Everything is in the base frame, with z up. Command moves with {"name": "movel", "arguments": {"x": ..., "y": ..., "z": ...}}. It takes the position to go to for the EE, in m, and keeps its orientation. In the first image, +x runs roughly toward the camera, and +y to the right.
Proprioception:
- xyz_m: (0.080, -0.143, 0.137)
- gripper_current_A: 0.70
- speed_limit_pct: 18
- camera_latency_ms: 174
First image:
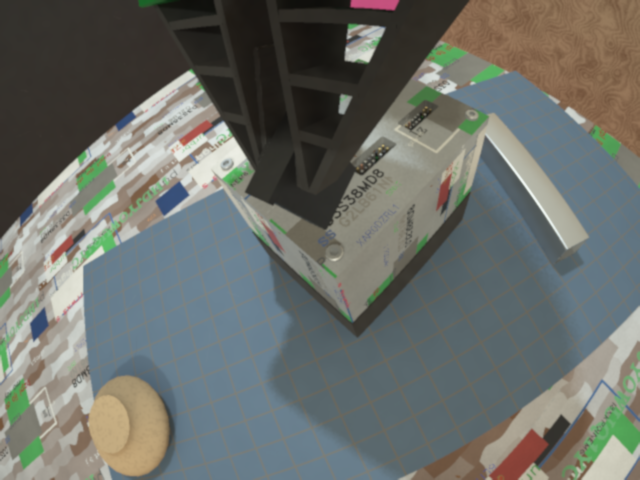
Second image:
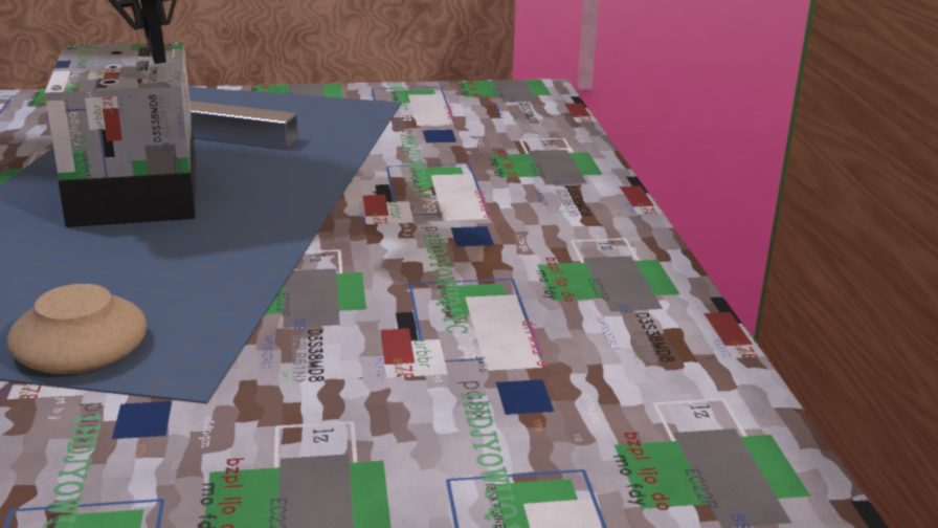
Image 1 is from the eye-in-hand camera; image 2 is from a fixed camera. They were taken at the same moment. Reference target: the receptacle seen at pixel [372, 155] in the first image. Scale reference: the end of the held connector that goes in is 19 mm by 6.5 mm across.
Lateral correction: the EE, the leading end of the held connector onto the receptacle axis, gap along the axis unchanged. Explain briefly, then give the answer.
Now at (0.080, -0.143, 0.137)
Move by (-0.028, 0.012, 0.000)
x: 0.080 - 0.028 = 0.052
y: -0.143 + 0.012 = -0.131
z: 0.137 + 0.000 = 0.137
Answer: {"name": "movel", "arguments": {"x": 0.052, "y": -0.131, "z": 0.137}}

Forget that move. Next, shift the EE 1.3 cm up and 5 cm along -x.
{"name": "movel", "arguments": {"x": 0.030, "y": -0.143, "z": 0.150}}
